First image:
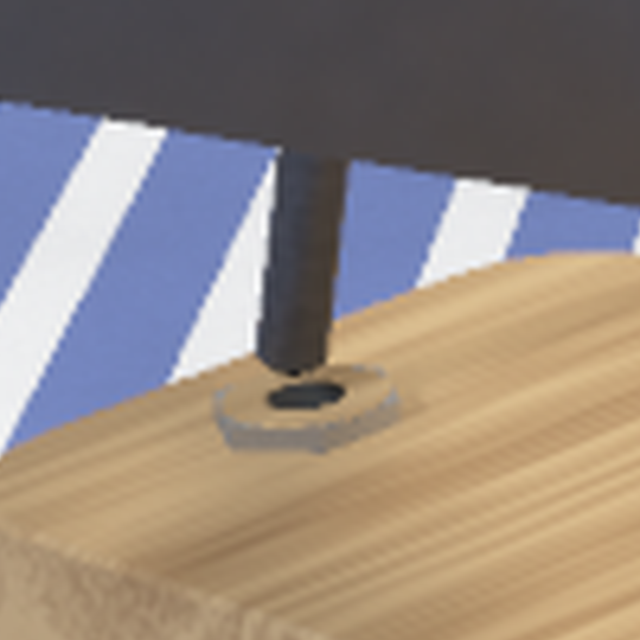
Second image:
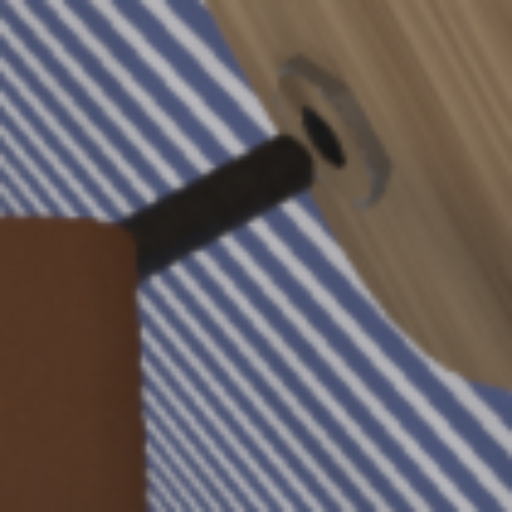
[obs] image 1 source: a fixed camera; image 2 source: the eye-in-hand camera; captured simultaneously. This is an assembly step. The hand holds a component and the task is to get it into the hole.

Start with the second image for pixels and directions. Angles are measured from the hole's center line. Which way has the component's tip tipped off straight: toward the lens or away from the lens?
Away from the lens, by 11.7°.
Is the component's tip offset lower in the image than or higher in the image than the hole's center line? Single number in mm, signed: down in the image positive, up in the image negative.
0.3
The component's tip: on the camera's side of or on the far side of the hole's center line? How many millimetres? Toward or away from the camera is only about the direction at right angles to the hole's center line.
far side, 0.6 mm
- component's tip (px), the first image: [289, 365]
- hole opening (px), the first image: [305, 396]
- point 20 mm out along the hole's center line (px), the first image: [274, 42]
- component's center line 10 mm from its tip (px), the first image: [309, 194]
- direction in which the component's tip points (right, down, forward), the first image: [-0.13, 0.96, 0.26]
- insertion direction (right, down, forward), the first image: [0.07, 0.98, 0.19]
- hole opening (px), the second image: [323, 137]
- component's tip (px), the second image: [299, 158]
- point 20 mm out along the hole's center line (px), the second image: [55, 304]
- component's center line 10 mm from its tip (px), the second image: [174, 227]
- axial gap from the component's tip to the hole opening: 1.8 mm
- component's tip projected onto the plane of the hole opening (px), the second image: [322, 143]
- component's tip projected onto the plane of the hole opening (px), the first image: [292, 396]
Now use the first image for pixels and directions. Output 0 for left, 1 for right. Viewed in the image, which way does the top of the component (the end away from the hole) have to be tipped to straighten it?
0
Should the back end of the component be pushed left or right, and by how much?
Left, 10.7°
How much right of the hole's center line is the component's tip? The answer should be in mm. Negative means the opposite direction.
-0.7
